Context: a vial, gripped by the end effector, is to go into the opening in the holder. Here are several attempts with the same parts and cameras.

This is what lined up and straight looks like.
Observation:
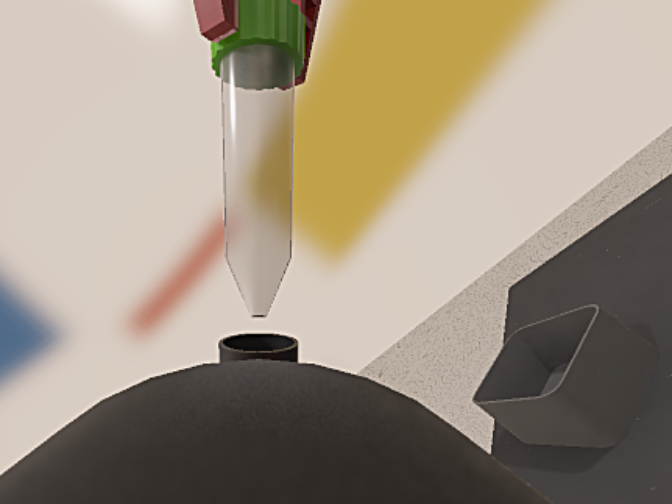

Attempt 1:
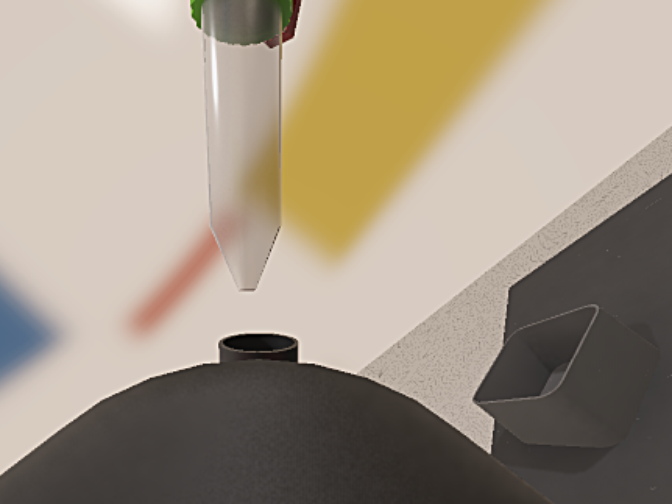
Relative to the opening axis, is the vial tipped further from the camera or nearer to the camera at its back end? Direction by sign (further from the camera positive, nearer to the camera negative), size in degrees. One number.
-1
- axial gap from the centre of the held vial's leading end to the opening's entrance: 23 mm

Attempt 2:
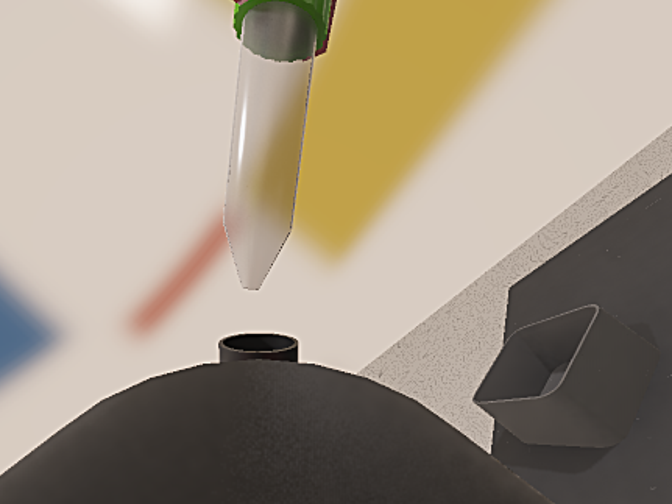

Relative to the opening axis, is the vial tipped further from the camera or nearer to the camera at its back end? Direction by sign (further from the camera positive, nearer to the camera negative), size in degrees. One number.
3
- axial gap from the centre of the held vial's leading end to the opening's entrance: 23 mm
